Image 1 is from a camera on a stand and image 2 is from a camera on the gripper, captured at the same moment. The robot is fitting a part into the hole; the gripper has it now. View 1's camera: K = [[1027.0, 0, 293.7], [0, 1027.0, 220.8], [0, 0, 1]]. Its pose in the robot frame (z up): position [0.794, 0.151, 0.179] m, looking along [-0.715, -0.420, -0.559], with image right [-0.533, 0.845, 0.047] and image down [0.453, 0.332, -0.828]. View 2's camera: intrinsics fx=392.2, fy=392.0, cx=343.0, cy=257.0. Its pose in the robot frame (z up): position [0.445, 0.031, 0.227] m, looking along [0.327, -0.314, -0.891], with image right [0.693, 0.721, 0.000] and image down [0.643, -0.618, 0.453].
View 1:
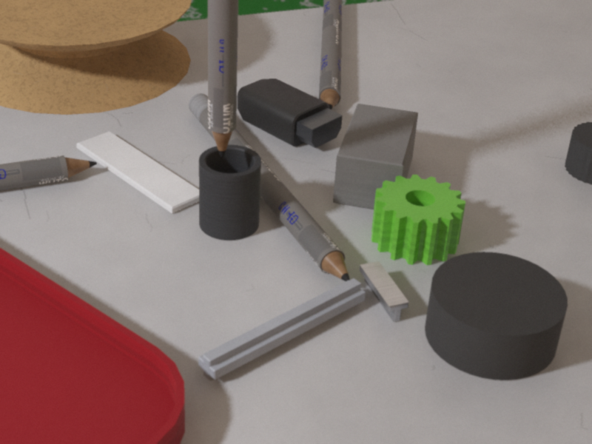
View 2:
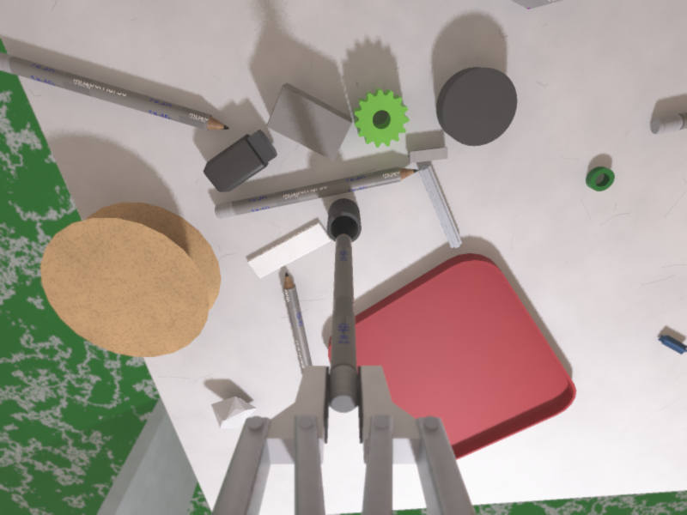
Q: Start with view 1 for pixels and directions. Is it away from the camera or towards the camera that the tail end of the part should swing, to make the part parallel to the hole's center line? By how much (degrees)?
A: 0°
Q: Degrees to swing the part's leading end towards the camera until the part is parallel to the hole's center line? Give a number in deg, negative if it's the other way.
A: 0
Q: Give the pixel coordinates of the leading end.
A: (222, 156)
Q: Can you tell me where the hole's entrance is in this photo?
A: (230, 160)
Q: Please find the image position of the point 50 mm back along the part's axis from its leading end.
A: (222, 32)
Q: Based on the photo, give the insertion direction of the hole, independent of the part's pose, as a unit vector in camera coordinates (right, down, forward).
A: [-0.05, 0.83, 0.56]
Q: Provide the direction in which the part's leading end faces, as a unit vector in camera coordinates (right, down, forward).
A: [-0.04, 0.83, 0.56]
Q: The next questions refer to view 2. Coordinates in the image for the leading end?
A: (343, 233)
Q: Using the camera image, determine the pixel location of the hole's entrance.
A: (344, 228)
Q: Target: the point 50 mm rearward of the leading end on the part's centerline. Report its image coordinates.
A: (343, 269)
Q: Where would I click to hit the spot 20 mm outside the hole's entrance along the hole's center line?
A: (344, 240)
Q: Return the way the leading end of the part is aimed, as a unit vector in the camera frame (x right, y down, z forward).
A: [0.00, -0.46, 0.89]
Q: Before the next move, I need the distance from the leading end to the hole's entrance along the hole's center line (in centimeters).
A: 0.18 cm
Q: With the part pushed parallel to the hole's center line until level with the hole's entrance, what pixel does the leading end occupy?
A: (343, 232)
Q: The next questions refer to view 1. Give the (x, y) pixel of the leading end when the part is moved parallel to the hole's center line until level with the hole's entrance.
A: (222, 160)
